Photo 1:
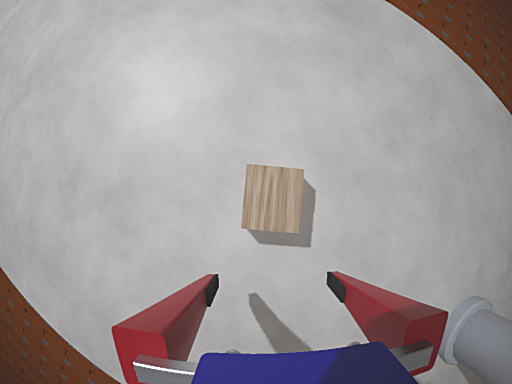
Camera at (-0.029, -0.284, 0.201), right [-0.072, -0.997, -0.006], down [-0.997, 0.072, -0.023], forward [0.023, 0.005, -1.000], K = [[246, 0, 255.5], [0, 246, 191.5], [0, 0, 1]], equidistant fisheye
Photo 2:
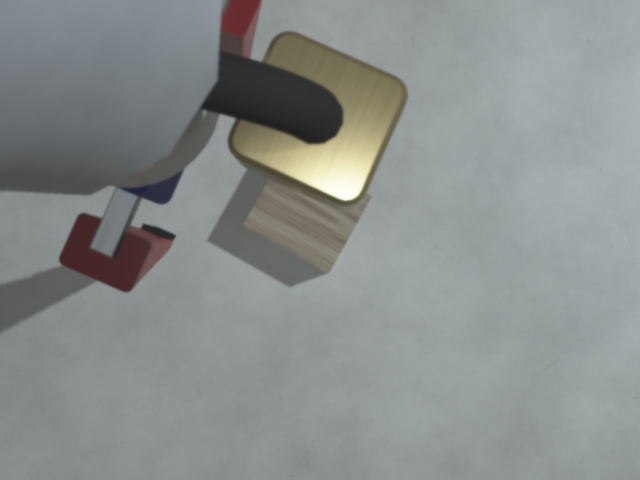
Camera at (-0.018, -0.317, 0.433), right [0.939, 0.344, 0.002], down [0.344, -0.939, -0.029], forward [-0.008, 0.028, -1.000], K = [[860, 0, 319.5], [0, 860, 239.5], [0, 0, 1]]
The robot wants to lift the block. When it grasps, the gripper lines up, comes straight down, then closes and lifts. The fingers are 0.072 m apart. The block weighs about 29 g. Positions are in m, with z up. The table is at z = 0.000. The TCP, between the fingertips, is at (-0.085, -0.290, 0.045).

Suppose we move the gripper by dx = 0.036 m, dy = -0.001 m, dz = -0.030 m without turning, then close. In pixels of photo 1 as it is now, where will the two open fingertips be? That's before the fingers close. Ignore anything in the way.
(222, 222) and (316, 221)

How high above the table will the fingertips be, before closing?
0.015 m

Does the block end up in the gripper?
Yes.
